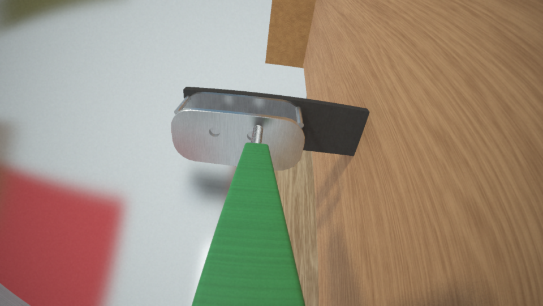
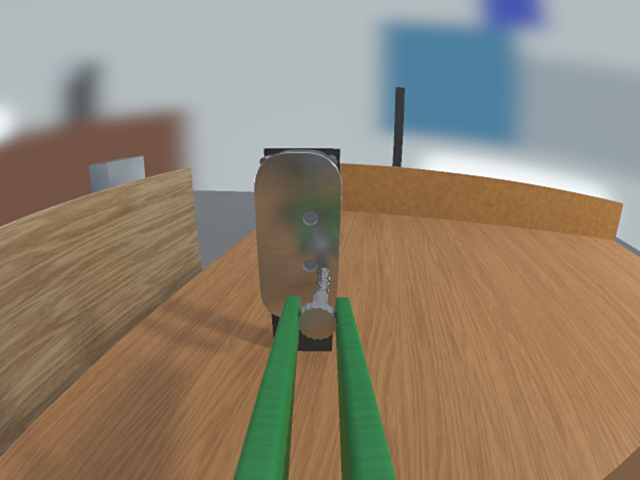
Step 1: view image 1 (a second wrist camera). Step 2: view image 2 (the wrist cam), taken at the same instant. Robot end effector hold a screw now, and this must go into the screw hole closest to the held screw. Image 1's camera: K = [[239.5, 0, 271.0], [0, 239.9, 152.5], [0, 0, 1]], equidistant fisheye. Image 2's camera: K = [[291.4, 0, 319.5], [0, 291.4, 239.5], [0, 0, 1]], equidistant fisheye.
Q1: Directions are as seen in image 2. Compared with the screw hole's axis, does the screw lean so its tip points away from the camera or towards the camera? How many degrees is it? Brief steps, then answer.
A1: If it were straight, the screw would be seen about 27° from end-on
It's seen about 27° from end-on
Its tail end leans 27 - 27 = 0°
Answer: 0°

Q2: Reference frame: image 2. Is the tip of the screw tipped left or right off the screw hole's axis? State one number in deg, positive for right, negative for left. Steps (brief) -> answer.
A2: Tip at (323, 273)
50 mm back along its center line: (317, 319)
If it were straight, that would be at (324, 320)
The difference has a component of 6.8 px left
At about 2.08 px/mm, that's 6.8 / 2.08 = 3.3 mm
Its tail end leans asin(3.3 / 50) = 4° that way, so its tip points right
Answer: +4

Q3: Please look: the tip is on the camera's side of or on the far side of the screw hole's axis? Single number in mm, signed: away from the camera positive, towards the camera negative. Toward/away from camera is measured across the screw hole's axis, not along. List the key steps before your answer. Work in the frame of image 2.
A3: Image 2: tip at (323, 273), screw hole at (310, 265)
Image 1: tip at (258, 129), screw hole at (252, 136)
Let g be the gap along the axis, d the offset away from image 2's camera, and s the offset to the right in image 2
s ≈ 8.6 mm
In image 2 it looks 4.1 mm out along the axis: 0.43 g + 0.9 d - 0.05 s = 4.1
In image 1 it looks -6.1 mm out along the axis: 0.54 g - 0.06 d - 0.84 s = -6.1
Solving: g = 2.5 mm, d = 3.8 mm
Answer: +3.8

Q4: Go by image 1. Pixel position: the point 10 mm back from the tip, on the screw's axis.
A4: (257, 136)

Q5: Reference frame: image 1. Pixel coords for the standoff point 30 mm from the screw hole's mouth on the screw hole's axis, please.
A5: (248, 159)

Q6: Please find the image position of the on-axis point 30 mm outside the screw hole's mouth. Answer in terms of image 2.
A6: (308, 289)

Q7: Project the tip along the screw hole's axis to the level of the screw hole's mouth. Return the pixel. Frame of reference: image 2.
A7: (323, 271)

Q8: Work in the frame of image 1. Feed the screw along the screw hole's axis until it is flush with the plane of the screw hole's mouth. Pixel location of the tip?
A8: (258, 127)
